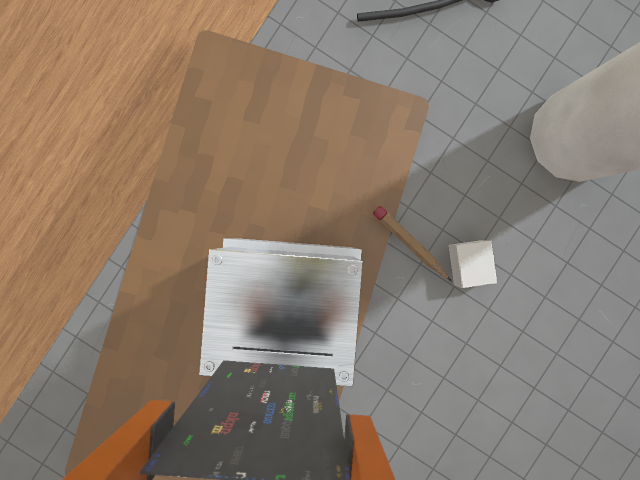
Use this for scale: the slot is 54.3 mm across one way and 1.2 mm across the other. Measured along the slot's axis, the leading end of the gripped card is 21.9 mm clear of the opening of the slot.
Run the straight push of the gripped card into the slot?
Yes. It's lined up and straight, so push it straight in.
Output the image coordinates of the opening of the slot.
[282, 351]
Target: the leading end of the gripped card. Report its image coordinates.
[278, 365]
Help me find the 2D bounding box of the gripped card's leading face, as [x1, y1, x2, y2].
[226, 360, 331, 369]
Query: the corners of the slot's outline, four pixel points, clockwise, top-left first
[235, 347], [330, 354], [330, 356], [234, 349]
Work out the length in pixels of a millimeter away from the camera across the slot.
1.8
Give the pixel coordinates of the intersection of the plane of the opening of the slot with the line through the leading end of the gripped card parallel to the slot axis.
[282, 351]
